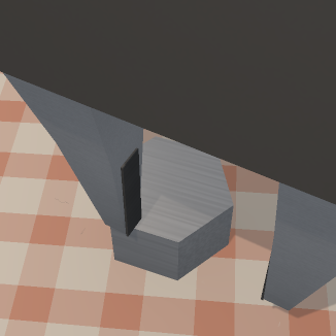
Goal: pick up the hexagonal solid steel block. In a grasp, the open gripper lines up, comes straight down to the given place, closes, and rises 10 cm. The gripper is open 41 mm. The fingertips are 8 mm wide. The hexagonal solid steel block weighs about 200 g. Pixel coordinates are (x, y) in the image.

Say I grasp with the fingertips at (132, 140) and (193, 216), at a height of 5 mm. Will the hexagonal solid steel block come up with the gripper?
No
